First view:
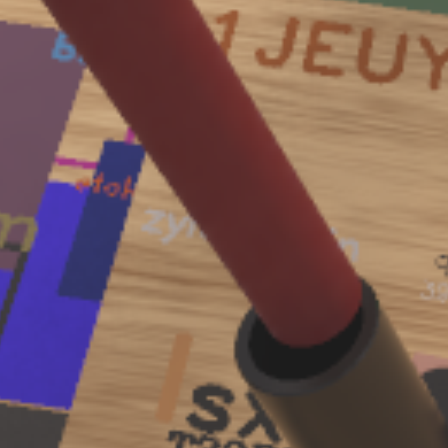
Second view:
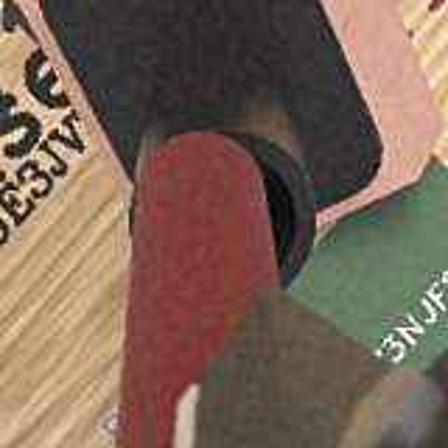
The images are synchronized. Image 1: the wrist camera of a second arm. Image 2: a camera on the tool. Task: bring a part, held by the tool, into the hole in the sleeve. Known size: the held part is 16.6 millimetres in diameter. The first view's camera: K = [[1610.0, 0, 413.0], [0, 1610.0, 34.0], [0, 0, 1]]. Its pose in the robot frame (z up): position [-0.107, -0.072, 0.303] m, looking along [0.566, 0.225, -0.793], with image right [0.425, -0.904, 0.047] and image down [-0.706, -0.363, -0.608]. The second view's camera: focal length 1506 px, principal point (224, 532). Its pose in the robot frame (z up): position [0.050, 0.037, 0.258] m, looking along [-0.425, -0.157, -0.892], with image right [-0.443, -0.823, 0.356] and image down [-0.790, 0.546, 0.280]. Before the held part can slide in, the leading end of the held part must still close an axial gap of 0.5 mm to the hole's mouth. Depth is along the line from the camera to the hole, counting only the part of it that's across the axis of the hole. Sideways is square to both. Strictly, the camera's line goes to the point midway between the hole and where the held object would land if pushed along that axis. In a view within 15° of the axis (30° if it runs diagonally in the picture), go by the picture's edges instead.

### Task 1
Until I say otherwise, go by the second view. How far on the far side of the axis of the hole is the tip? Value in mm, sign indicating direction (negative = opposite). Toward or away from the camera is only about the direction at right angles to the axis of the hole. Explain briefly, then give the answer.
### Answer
The second view: tip at (200, 195), hole at (222, 223)
The first view: tip at (313, 302), hole at (305, 328)
Let g be the gap along the axis, d the offset away from the second view's camera, and s the offset to the right in the second view
s ≈ -2.9 mm
In the second view it looks -3.5 mm out along the axis: 0.29 g + 0.96 d + 0.02 s = -3.5
In the first view it looks 2.9 mm out along the axis: 0.68 g - 0.12 d - 0.72 s = 2.9
Solving: g = 0.5 mm, d = -3.7 mm
=> -3.7
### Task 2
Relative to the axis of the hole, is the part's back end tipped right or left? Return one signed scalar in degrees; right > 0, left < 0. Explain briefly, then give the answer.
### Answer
Tip at (200, 195)
50 mm back along its center line: (206, 346)
If it were straight, that would be at (195, 332)
The difference has a component of 10.6 px right
At about 9.94 px/mm, that's 10.6 / 9.94 = 1.1 mm
Its back end leans asin(1.1 / 50) = 1° that way, so its tip points left
=> 1
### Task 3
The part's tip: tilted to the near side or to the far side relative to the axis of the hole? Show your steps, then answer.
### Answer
If it were straight, the part would be seen about 16° from end-on
It's seen about 17° from end-on
Its back end leans 17 - 16 = 1° to the far side, so its tip points to the near side
=> Near side
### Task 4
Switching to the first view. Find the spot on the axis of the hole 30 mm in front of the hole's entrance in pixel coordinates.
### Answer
(233, 209)
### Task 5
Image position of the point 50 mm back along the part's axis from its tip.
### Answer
(183, 101)
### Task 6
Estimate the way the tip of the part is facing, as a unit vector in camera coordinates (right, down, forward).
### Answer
[0.32, 0.68, 0.66]
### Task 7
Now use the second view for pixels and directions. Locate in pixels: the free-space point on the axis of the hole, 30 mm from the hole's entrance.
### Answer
(223, 300)
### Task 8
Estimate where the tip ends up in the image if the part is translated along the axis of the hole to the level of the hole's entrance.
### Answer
(200, 194)
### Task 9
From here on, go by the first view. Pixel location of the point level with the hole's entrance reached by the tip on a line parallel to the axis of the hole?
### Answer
(314, 304)
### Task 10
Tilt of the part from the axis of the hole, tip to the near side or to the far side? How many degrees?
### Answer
Far side, 1°
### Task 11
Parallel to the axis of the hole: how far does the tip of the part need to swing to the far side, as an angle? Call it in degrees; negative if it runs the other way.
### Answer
-1
